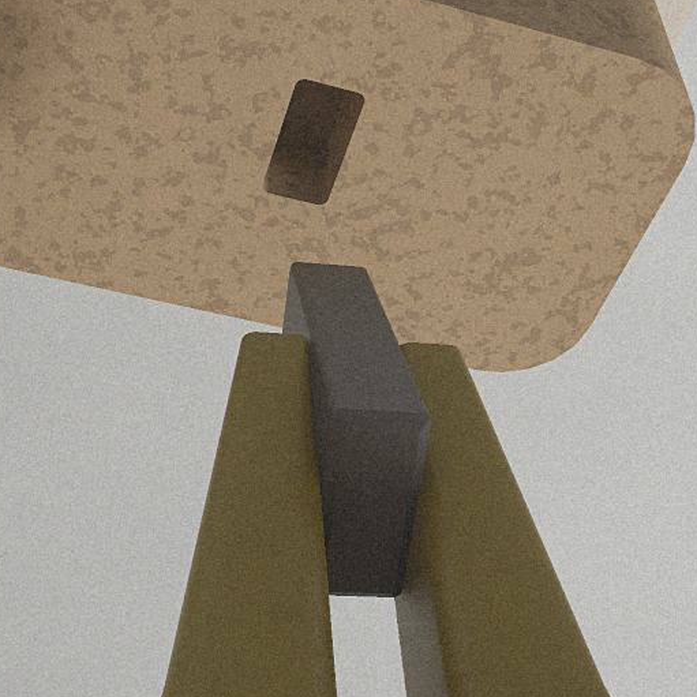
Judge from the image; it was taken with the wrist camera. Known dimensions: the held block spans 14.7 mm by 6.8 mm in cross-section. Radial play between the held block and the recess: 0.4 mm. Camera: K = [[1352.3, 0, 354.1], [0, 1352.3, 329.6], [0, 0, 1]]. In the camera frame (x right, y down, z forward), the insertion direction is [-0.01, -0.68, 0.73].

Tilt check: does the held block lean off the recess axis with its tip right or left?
Left
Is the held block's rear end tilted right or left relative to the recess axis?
Right
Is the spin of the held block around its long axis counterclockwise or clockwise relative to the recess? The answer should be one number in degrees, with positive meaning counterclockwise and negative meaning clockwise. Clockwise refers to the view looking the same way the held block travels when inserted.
+8
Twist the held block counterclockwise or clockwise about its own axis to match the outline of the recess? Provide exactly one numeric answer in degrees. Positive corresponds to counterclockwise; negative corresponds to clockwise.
-8
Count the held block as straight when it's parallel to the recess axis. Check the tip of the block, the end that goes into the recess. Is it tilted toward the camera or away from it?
Away from it
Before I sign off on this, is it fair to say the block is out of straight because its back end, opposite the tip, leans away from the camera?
No
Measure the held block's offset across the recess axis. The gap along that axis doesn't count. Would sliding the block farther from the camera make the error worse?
No
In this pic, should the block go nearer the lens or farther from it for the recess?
Farther
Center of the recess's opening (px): (312, 144)
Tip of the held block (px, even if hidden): (318, 338)
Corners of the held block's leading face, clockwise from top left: (297, 266), (358, 270), (338, 407), (280, 403)
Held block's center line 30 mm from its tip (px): (369, 510)
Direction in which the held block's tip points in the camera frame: [-0.14, -0.39, 0.91]
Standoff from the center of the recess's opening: 34 mm
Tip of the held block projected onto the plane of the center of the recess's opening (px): (319, 122)
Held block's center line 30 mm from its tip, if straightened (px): (316, 622)
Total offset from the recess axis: 3 mm
